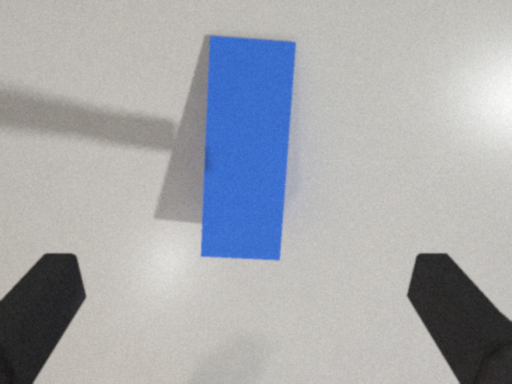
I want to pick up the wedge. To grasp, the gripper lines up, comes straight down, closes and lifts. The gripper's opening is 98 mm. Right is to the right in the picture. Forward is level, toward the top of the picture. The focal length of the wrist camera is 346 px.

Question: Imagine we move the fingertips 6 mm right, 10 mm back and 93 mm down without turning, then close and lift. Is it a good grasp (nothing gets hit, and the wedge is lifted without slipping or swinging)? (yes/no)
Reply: yes

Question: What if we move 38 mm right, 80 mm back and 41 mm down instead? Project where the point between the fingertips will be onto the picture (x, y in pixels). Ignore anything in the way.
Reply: (324, 351)

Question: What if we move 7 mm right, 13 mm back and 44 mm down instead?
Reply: (265, 235)

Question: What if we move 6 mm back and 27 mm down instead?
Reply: (248, 243)

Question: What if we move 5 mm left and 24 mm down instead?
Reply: (234, 234)

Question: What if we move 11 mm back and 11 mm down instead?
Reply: (248, 281)

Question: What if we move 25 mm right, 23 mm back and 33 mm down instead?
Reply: (309, 269)

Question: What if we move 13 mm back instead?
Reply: (248, 309)
